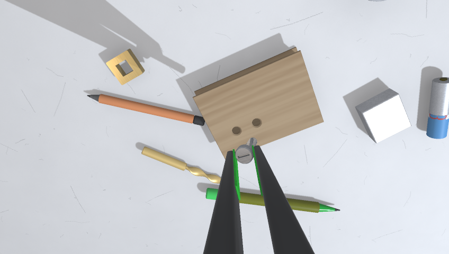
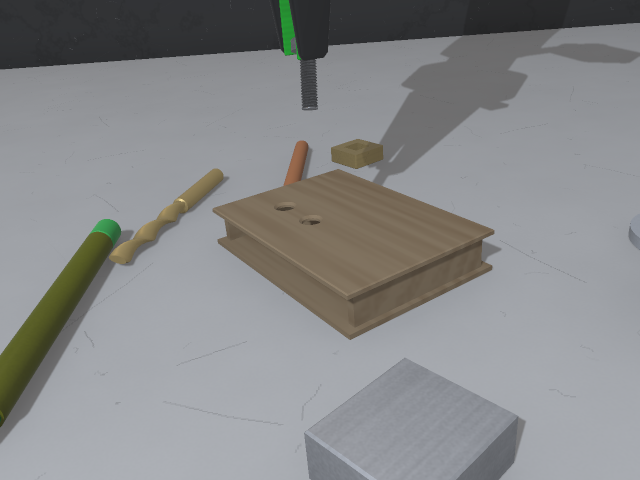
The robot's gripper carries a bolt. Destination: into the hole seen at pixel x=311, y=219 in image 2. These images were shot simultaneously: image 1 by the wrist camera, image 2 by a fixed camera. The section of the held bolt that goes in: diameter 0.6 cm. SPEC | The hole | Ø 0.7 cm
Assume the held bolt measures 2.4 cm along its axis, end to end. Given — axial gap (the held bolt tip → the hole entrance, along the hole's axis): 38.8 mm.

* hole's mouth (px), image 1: [256, 122]
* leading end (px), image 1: [253, 141]
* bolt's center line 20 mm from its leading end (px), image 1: [245, 153]
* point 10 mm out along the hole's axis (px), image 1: [257, 128]
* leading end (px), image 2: [310, 109]
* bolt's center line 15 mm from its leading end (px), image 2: [308, 65]
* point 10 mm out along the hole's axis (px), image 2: [308, 194]
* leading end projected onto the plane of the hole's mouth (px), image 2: [318, 211]
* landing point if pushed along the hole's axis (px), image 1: [248, 118]
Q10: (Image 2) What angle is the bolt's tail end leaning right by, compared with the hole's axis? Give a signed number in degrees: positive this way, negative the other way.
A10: 3
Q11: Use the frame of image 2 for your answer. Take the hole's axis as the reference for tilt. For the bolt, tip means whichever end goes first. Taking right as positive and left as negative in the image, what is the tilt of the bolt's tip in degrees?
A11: -3°
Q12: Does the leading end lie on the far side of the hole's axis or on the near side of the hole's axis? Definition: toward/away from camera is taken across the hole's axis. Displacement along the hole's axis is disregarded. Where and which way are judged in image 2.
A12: far side
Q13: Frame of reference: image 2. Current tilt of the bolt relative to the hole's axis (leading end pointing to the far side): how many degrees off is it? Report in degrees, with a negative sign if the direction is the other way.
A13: -20
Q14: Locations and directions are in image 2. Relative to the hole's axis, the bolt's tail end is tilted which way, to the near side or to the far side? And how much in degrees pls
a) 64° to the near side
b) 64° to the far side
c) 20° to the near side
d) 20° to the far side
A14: d
